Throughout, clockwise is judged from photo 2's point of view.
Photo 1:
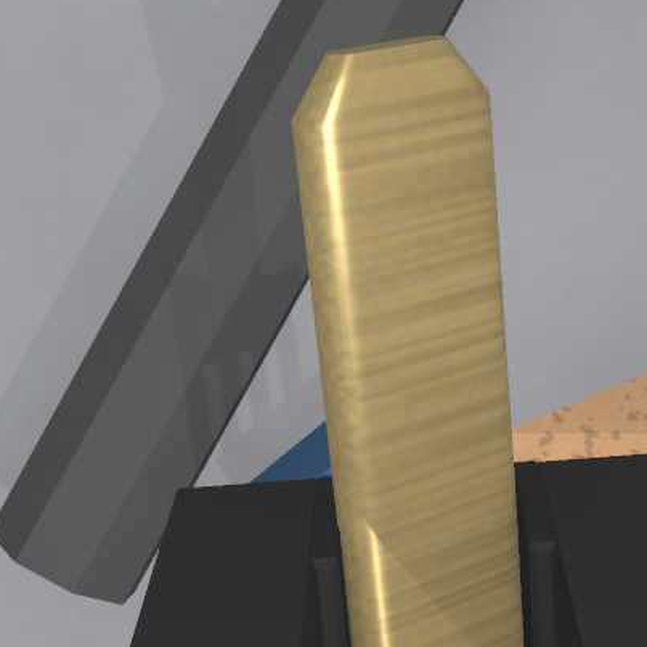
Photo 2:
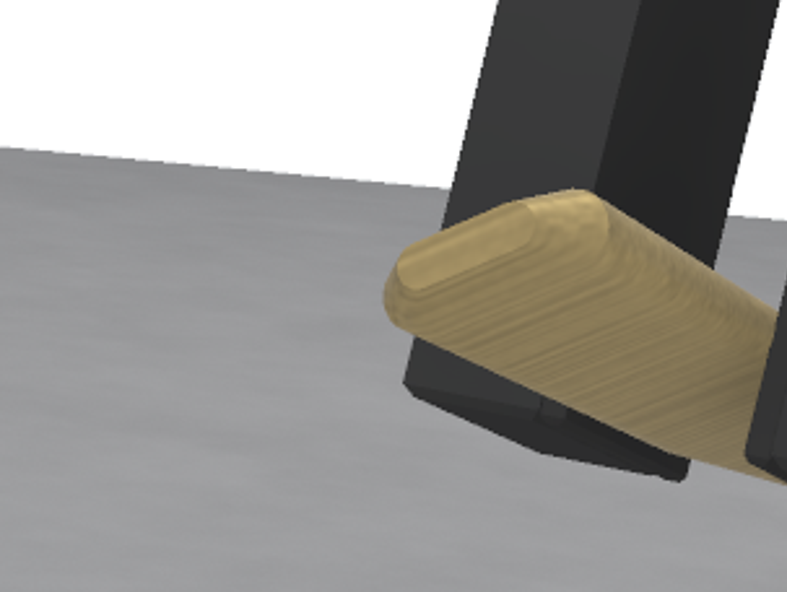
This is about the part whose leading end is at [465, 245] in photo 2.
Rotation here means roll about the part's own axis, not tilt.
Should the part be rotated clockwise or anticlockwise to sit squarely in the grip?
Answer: Clockwise

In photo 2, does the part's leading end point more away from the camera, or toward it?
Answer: Toward
